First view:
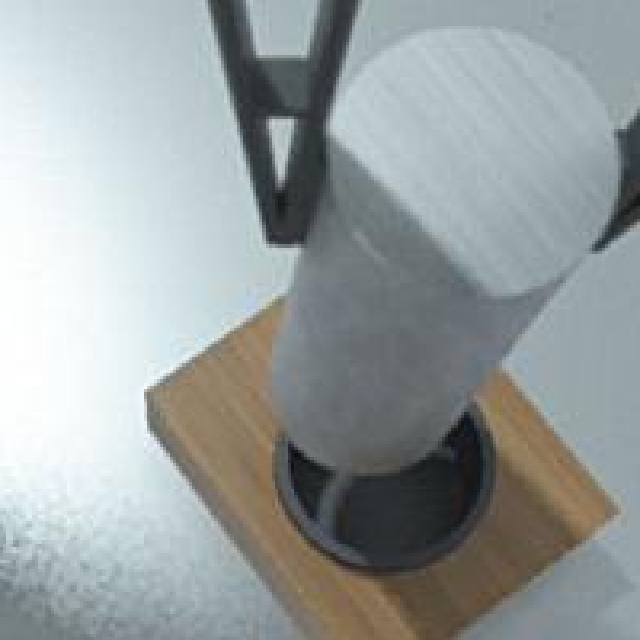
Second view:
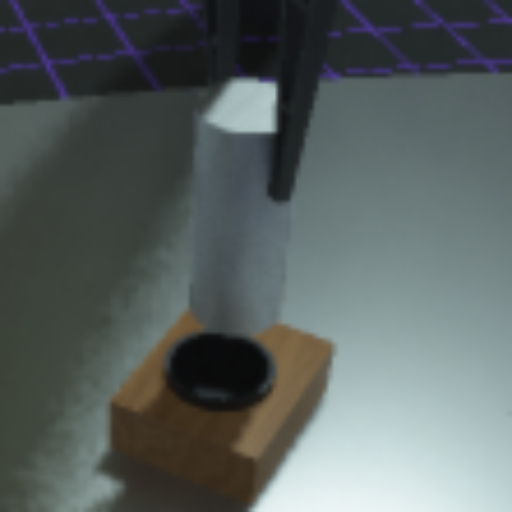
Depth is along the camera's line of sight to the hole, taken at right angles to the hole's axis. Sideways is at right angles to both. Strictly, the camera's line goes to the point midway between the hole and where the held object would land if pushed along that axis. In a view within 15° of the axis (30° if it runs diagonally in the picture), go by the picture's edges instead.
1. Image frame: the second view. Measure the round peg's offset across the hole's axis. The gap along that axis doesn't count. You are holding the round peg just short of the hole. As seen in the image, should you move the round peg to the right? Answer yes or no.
No
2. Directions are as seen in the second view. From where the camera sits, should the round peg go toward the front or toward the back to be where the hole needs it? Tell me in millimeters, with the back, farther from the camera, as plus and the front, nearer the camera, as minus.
-8 mm
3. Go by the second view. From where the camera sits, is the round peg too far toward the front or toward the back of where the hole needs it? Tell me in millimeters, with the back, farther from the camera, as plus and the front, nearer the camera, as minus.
+8 mm
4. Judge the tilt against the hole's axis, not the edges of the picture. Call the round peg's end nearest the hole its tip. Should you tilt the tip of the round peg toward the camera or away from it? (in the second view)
toward
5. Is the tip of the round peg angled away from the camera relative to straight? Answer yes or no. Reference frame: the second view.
yes
